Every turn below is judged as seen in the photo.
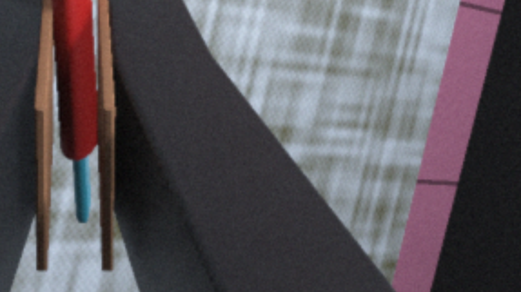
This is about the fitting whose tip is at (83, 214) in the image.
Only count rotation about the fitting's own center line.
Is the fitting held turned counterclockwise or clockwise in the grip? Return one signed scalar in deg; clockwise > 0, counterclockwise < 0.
+6
